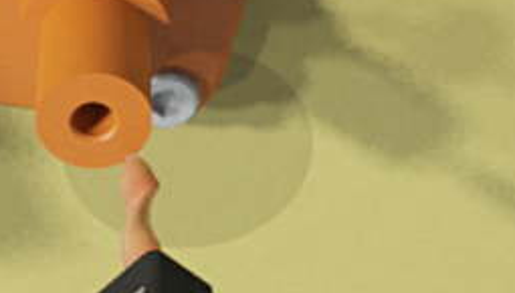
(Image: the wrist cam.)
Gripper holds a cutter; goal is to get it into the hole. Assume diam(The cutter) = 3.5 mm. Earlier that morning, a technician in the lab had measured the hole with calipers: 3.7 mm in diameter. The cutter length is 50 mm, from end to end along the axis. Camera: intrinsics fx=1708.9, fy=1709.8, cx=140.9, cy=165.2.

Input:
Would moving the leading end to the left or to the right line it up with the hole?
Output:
left
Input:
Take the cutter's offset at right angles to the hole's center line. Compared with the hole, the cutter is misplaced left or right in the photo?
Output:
Right
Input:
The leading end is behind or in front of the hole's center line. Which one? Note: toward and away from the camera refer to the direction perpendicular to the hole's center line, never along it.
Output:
behind
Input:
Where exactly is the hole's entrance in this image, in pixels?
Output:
[93, 122]
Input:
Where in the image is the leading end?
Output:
[139, 167]
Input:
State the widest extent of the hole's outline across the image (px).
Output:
43
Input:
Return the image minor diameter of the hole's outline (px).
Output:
35
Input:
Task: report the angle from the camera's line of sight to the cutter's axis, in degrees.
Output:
36.9
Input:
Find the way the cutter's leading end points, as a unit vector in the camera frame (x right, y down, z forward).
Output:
[-0.01, -0.60, 0.80]
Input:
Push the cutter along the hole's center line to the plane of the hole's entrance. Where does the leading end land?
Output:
[139, 157]
